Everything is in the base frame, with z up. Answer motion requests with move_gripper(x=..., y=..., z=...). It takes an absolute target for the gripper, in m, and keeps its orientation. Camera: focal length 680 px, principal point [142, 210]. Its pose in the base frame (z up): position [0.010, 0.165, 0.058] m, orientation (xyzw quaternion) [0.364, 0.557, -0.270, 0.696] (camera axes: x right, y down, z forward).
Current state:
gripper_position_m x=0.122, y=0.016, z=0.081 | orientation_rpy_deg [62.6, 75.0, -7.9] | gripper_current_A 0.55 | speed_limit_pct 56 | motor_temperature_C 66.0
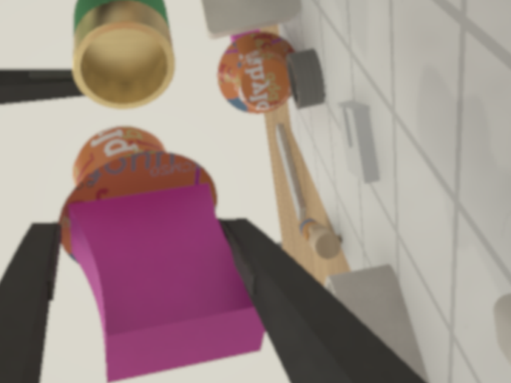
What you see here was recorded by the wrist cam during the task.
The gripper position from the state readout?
x=0.122, y=0.016, z=0.081
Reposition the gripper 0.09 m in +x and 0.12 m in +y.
move_gripper(x=0.212, y=0.136, z=0.081)
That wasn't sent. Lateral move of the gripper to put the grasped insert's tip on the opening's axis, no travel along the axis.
move_gripper(x=0.121, y=0.016, z=0.077)
